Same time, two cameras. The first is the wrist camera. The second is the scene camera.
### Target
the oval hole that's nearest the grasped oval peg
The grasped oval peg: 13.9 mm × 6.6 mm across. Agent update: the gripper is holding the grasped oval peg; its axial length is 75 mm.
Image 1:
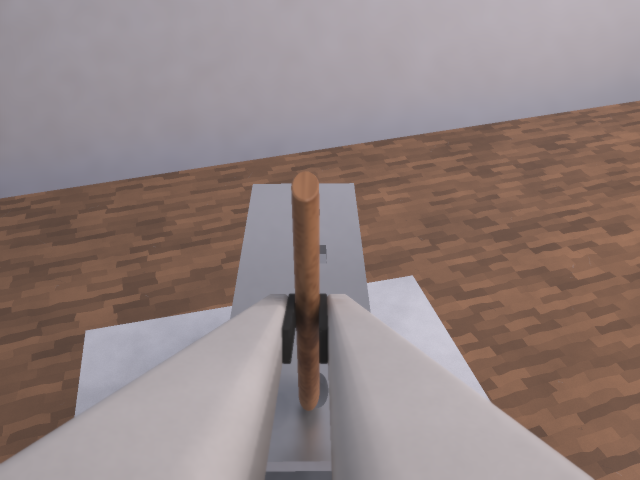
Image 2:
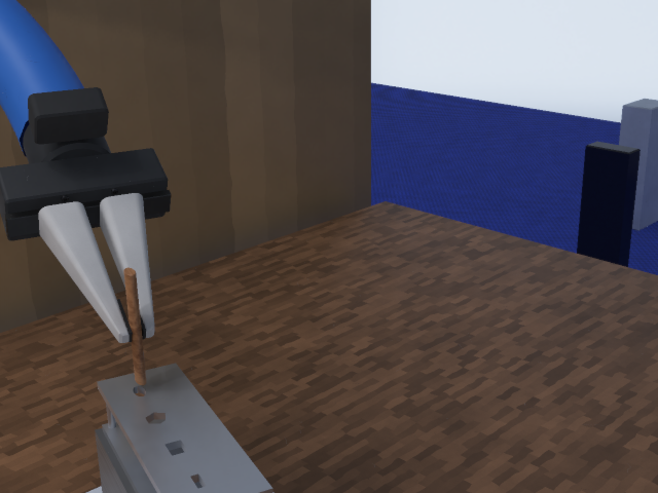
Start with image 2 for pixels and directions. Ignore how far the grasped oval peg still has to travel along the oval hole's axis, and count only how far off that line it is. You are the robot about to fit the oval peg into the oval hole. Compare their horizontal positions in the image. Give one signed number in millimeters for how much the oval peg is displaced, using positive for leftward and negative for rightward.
-1 mm

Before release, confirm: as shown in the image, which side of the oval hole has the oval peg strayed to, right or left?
Right

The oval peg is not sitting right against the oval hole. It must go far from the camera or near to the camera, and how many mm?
Near to the camera, by 5 mm.

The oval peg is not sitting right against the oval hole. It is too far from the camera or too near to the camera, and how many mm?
Too far from the camera, by 5 mm.
